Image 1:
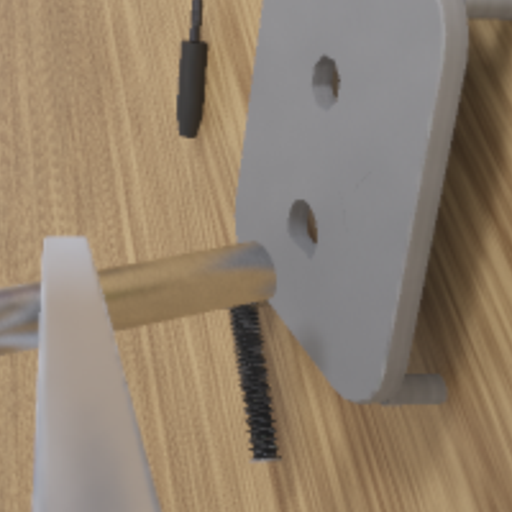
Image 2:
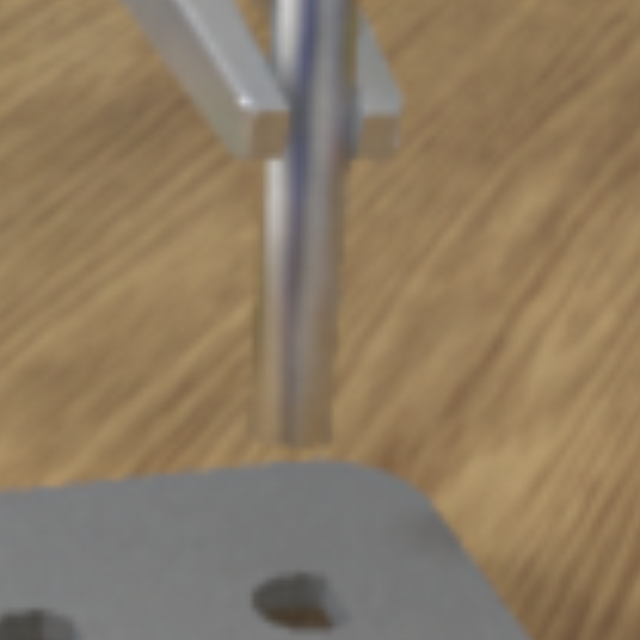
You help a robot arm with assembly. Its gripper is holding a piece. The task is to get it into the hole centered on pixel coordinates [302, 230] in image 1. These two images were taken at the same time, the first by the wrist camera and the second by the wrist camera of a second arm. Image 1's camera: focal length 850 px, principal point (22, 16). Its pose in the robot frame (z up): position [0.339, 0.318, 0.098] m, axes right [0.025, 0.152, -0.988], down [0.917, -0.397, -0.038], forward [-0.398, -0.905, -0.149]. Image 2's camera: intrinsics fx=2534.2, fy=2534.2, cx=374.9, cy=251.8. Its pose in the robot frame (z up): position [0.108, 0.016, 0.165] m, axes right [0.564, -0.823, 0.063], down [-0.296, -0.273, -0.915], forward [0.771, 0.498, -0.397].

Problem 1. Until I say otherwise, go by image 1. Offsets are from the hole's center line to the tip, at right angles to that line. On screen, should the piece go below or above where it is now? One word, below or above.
above
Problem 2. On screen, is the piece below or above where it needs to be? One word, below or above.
below
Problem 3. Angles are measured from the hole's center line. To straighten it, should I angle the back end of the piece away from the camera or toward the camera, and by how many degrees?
Away from the camera, 8 degrees
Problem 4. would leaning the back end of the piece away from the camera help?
yes
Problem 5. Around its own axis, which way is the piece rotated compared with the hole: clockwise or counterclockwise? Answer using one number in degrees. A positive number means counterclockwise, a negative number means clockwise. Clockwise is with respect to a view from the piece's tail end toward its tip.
0
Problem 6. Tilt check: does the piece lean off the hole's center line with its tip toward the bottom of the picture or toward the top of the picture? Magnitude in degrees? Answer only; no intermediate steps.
up, 9°
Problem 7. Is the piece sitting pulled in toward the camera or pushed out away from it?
Pulled in toward the camera, 10.5 mm.
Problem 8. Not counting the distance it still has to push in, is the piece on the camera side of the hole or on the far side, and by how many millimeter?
On the camera side, 10.5 mm.
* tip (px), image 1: (259, 270)
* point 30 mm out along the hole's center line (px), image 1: (158, 230)
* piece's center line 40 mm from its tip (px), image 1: (57, 311)
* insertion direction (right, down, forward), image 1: [0.99, 0.04, 0.15]
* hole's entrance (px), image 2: (306, 601)
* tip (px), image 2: (293, 434)
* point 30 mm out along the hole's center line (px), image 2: (320, 362)
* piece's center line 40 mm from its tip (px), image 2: (315, 89)
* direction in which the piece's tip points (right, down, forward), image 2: [-0.07, 0.98, 0.20]
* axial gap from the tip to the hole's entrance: 14.4 mm
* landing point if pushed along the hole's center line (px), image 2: (286, 544)
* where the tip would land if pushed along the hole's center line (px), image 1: (331, 270)
